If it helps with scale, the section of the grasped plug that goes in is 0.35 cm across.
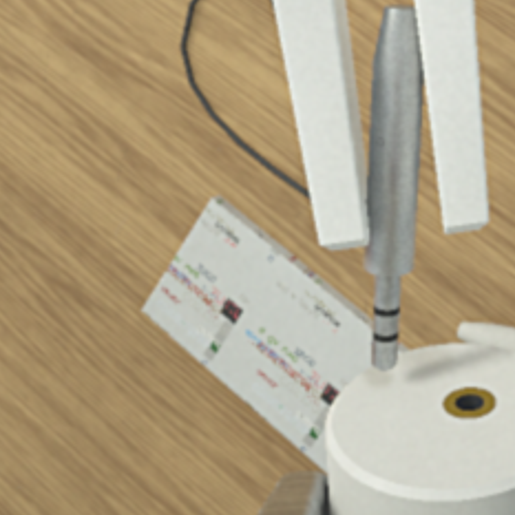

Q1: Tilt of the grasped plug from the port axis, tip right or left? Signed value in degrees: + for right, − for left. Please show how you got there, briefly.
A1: Tip at (383, 366)
30 mm back along its center line: (394, 147)
If it were straight, that would be at (372, 150)
The difference has a component of 22.1 px right
At about 7.74 px/mm, that's 22.1 / 7.74 = 2.9 mm
Its tail end leans asin(2.9 / 30) = 6° that way, so its tip points left
So: -6
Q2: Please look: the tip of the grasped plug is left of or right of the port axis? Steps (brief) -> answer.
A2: Tip at (383, 366), port at (469, 402)
Gap along the axis ≈ 2.8 mm
Pushed straight in, it lands at (384, 385)
Its miss has a component of 83.8 px left
Scale that way ≈ 7.61 px/mm
Offset = 83.8 / 7.61 = 11.0 mm
So: left
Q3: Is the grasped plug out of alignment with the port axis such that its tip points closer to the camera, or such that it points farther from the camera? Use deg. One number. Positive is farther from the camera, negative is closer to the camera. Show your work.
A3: If it were straight, the grasped plug would be seen about 60° from end-on
It's seen about 61° from end-on
Its tail end leans 61 - 60 = 1° farther from the camera, so its tip points closer to the camera
So: -1
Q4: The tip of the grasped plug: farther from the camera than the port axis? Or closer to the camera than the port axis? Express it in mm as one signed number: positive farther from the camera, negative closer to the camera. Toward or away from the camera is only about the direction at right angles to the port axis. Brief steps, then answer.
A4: Tip at (383, 366), port at (469, 402)
Gap along the axis ≈ 2.8 mm
Pushed straight in, it lands at (384, 385)
Its miss has a component of 23.8 px farther from the camera
Scale that way ≈ 4.4 px/mm
Offset = 23.8 / 4.4 = 5.4 mm
So: 5.4
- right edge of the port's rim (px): (484, 401)
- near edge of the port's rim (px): (470, 411)
